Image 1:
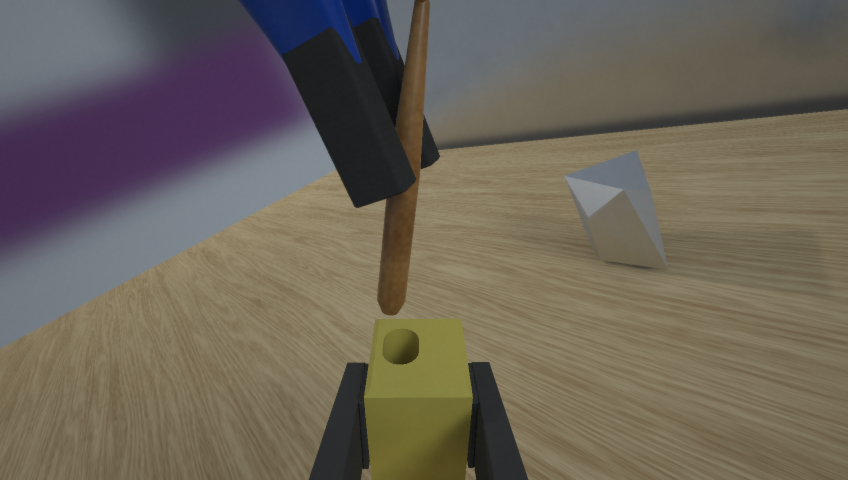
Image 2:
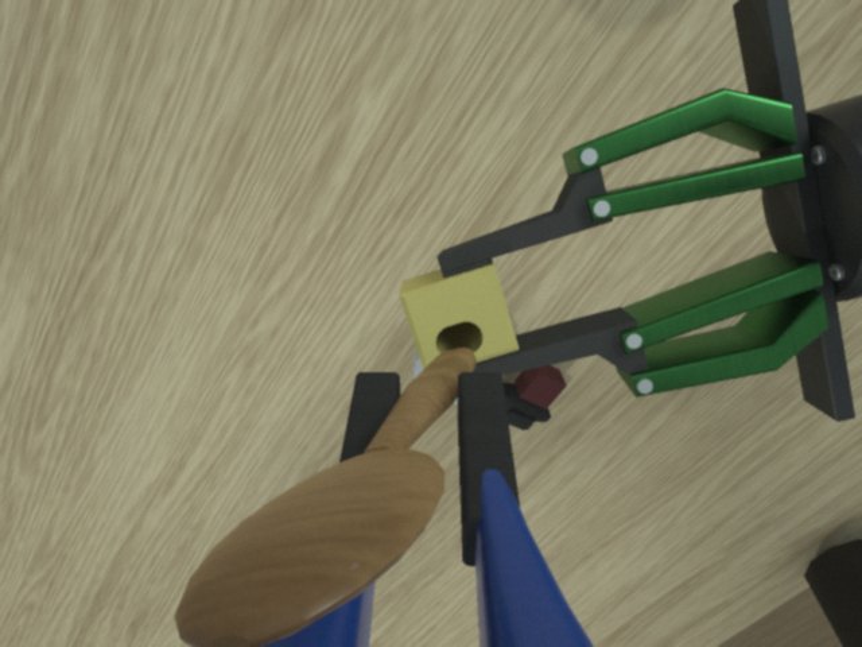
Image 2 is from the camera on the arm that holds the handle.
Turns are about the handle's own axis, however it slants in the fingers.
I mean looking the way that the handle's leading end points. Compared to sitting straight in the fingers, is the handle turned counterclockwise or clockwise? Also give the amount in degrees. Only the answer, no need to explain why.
Counterclockwise, 16°
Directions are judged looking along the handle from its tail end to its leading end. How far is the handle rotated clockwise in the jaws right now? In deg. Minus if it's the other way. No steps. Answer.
-16
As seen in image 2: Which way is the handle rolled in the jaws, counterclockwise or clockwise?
Counterclockwise
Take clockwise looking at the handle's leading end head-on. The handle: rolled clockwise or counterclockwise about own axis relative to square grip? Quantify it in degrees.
Clockwise, 16°
